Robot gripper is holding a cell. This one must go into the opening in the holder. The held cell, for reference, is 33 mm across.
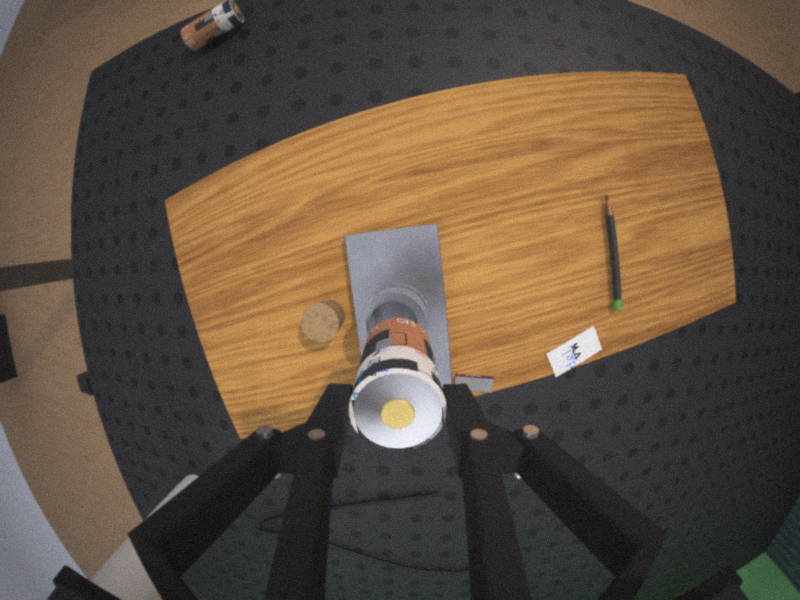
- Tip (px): (397, 349)
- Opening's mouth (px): (392, 326)
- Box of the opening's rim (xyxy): [368, 302, 417, 350]
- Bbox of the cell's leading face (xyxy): [365, 317, 430, 378]
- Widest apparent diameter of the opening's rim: 50 px
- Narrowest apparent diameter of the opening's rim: 48 px
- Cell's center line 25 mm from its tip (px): (397, 369)
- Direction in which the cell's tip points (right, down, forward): [0.00, -0.23, 0.97]
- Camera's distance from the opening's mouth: 22.5 cm
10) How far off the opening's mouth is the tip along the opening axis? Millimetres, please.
Hard to tell when looking along the axis: probably 38 to 62 mm. A side view would help.
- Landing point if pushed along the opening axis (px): (404, 323)
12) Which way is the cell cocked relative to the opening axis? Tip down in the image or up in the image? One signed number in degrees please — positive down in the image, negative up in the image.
-4
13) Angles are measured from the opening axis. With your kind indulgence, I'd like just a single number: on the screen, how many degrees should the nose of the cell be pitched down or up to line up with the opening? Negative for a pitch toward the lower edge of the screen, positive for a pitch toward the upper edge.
-4°
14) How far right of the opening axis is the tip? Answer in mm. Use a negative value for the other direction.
+7.7
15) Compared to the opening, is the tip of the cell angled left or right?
Left.
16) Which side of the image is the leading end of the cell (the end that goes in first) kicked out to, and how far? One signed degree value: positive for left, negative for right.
4°
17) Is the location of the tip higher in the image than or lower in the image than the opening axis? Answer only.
Higher
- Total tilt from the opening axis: 6 degrees
